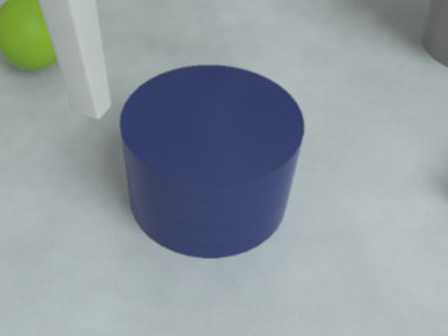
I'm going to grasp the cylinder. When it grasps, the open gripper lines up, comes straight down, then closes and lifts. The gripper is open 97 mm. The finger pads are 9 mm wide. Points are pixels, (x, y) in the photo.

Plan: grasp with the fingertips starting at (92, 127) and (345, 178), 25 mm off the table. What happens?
It's held firmly, and lifts cleanly.
